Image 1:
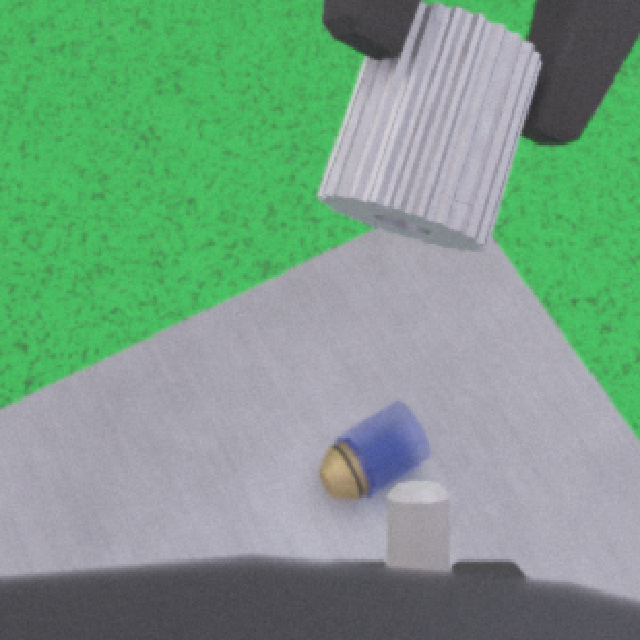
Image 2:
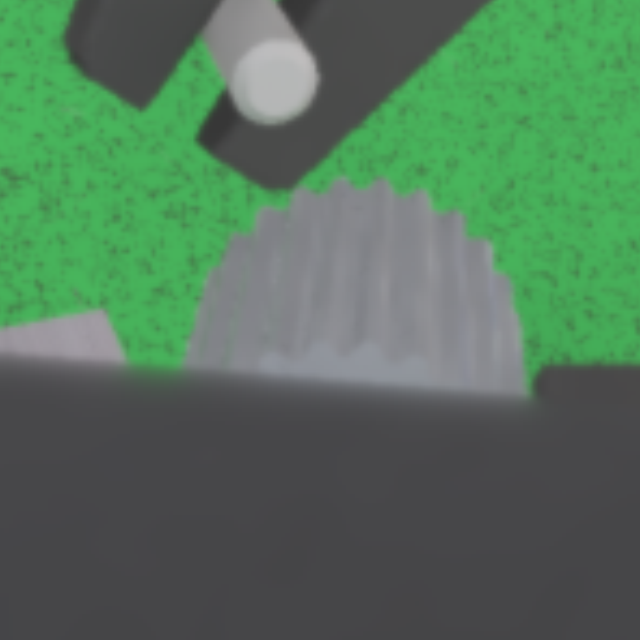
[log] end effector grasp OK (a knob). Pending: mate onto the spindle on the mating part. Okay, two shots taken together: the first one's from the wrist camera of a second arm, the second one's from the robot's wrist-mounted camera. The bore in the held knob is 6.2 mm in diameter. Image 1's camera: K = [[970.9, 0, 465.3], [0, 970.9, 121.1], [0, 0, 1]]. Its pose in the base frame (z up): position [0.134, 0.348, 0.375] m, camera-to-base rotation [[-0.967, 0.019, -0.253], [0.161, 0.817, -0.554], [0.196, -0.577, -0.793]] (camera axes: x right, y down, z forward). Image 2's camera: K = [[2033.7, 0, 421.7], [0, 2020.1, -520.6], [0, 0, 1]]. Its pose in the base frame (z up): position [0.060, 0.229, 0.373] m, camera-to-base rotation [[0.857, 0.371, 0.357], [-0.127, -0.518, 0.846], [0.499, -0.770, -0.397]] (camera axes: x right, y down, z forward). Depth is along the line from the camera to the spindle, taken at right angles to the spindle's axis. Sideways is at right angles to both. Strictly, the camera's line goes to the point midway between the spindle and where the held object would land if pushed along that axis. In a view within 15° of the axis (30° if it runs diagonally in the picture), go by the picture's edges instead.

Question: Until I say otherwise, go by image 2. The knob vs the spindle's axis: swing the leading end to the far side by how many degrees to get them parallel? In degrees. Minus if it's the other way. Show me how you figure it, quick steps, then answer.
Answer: Leading end at (357, 337)
10 mm back along its center line: (350, 422)
If it were straight, that would be at (408, 434)
The difference has a component of 36.0 px to the near side
At about 17.3 px/mm, that's 36.0 / 17.3 = 2.1 mm
Its rear end leans asin(2.1 / 10) = 12° that way, so its leading end points to the far side
Answer: -12
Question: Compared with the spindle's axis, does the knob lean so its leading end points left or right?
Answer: Right
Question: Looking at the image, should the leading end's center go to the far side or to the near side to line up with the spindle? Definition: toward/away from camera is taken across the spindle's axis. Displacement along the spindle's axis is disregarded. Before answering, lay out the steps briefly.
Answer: Image 2: leading end at (357, 337), spindle at (277, 87)
Image 1: leading end at (402, 224), spindle at (418, 485)
Let g be the gap along the axis, d the offset away from image 2's camera, and s the offset to the right in image 2
s ≈ -3.1 mm
In image 2 it looks 14.0 mm out along the axis: 0.43 g + 0.9 d + 0.02 s = 14.0
In image 1 it looks 25.2 mm out along the axis: 0.98 g + 0.1 d - 0.18 s = 25.2
Solving: g = 24.8 mm, d = 3.8 mm
Answer: Near side
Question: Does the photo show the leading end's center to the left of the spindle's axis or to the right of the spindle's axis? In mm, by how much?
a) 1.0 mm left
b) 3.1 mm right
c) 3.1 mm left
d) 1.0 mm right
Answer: c
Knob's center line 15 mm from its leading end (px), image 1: (444, 90)
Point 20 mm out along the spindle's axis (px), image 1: (420, 271)
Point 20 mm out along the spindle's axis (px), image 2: (354, 216)
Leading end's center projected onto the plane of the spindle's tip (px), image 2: (262, 156)
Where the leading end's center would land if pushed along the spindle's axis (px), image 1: (399, 475)
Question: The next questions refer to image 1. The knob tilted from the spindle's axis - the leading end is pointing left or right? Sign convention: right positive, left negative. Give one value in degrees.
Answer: -17
